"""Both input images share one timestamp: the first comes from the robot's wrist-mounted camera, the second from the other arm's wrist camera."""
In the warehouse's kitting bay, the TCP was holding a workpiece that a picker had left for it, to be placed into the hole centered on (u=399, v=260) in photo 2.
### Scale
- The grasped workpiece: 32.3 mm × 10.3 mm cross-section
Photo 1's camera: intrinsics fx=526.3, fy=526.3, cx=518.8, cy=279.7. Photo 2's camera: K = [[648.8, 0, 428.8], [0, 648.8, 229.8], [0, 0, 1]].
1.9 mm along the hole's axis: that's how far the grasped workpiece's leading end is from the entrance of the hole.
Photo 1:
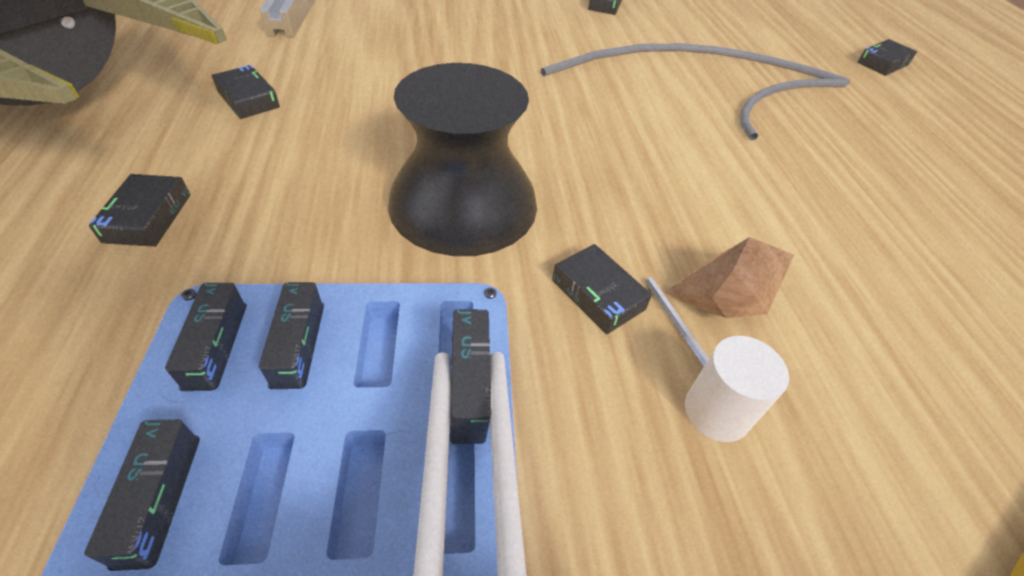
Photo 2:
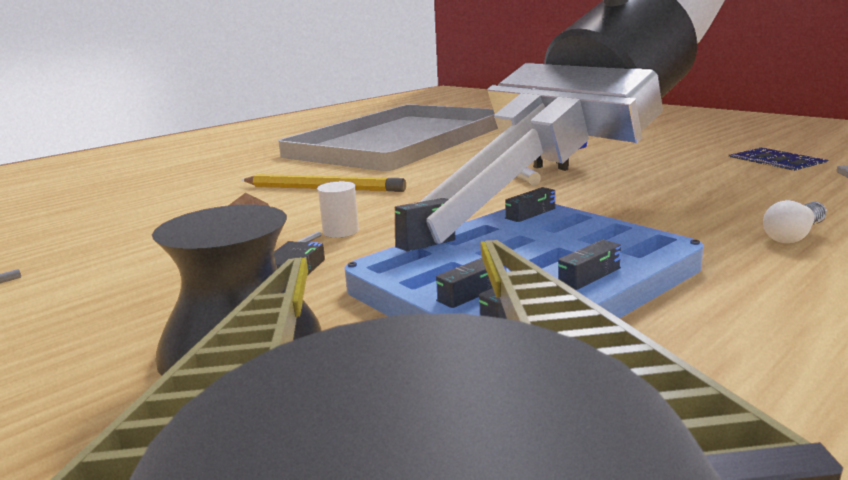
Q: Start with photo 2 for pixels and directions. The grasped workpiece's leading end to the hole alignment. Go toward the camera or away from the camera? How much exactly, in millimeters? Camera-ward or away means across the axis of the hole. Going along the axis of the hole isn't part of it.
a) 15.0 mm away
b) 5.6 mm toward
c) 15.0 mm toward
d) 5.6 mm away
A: c
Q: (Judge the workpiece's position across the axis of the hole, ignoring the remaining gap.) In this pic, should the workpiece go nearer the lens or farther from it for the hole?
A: Nearer
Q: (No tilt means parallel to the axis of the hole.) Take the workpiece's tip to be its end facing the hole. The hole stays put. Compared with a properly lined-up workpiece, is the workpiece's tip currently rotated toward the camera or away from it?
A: The tip is rotated 5° toward the camera.
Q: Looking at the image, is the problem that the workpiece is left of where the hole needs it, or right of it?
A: It's right of it.
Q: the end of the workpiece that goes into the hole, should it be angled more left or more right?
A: right
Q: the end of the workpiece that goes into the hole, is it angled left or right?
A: left
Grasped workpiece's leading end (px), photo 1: [468, 390]
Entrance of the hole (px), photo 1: [456, 340]
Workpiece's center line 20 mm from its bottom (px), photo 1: [471, 360]
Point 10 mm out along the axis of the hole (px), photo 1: [455, 322]
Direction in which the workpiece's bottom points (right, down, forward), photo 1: [-0.12, 0.58, 0.81]
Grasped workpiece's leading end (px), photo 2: [425, 243]
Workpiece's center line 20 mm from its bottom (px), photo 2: [425, 204]
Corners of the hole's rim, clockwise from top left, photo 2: [364, 267], [419, 248], [433, 253], [378, 274]
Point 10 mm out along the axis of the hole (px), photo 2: [398, 241]
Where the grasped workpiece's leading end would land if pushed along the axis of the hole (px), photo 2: [425, 247]
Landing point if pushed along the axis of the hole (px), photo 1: [468, 394]
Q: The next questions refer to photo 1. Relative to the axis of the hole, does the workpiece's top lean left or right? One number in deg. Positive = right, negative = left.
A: 2
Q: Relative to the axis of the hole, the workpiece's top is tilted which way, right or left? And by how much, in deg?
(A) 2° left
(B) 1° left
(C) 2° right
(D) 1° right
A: C
